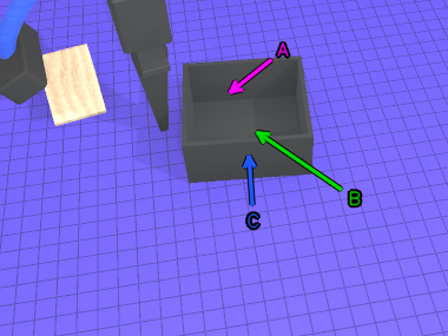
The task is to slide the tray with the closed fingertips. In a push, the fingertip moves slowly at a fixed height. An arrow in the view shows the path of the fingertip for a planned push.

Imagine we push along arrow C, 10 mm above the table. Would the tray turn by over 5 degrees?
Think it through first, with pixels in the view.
The push goes from [252, 204] to [249, 156].
In the view, it goes mostly up.
The center of mass is at [246, 122]. Projected to the push's height, it's at [247, 129].
The push's line passes through the center of mass.
Pushing up, through the center of mass, slides it with almost no turn.
Answer: No.
